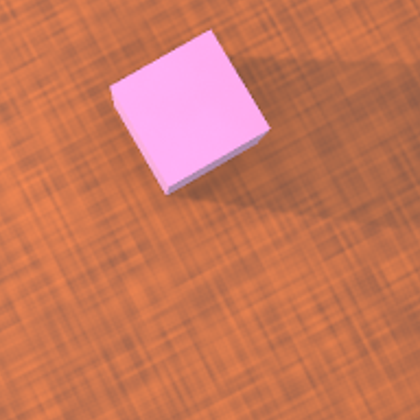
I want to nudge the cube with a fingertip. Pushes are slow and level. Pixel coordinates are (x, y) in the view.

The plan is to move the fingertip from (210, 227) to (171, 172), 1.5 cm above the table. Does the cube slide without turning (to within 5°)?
No.
